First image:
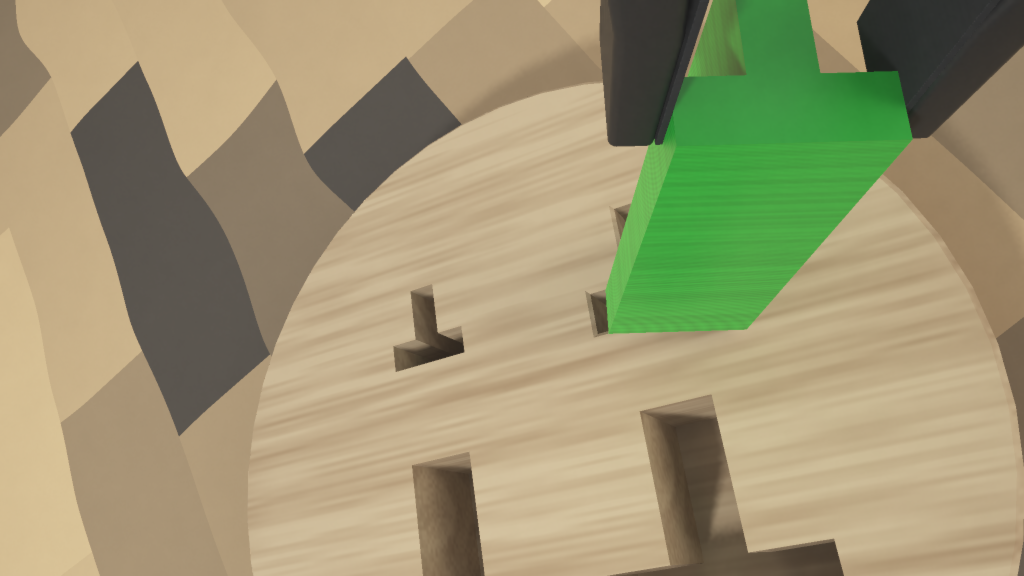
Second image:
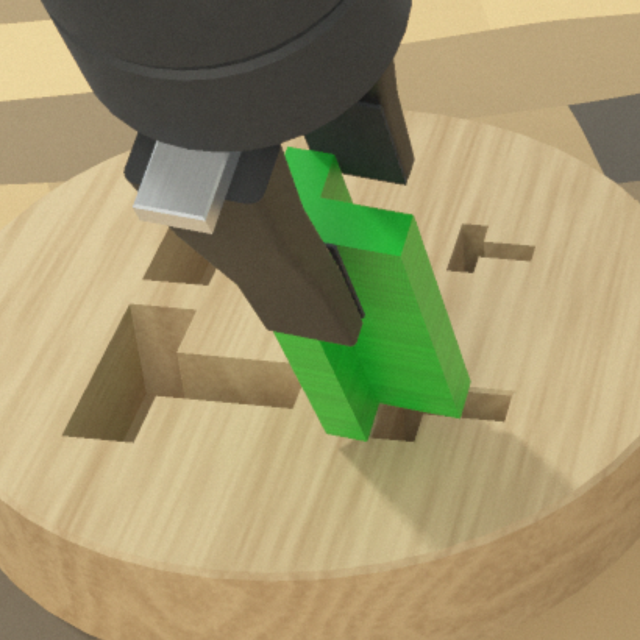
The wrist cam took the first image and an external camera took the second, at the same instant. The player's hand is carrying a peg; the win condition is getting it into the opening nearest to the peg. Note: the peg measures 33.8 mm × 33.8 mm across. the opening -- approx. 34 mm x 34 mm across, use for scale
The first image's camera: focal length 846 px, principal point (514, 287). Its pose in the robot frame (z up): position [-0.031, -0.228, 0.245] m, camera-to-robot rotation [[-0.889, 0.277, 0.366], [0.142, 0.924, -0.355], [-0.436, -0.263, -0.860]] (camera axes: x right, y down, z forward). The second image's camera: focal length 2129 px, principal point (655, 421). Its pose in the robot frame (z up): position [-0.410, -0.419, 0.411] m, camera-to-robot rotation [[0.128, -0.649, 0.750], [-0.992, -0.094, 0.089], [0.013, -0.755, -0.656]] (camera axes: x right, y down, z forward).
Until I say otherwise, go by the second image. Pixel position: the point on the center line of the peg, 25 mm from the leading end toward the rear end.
(388, 348)

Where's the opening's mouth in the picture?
(446, 400)

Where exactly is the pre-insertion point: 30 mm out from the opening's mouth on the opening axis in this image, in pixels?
(440, 313)

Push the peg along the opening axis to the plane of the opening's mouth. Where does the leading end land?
(407, 418)

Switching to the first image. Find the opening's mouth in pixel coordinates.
(643, 257)

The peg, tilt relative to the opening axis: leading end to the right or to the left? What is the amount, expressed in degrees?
left, 26 deg

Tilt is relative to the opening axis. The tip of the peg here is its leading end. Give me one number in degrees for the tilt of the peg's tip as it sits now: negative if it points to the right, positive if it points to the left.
+26°

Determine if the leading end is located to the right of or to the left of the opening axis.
right

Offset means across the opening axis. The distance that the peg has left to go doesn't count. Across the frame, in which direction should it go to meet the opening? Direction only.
left

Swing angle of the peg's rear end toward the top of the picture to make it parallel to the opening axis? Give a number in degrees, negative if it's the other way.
-3

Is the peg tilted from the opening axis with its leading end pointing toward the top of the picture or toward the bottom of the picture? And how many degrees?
down, 3 deg

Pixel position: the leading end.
(671, 267)

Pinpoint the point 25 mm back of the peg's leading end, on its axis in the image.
(690, 226)

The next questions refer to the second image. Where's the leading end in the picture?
(404, 388)

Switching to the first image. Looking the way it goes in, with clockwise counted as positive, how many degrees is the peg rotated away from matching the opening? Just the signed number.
+7

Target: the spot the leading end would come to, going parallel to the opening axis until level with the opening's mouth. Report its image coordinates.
(682, 278)

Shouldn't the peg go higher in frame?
Yes

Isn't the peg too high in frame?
No

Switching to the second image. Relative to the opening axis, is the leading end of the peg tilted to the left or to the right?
right

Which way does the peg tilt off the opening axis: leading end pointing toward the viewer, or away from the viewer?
away
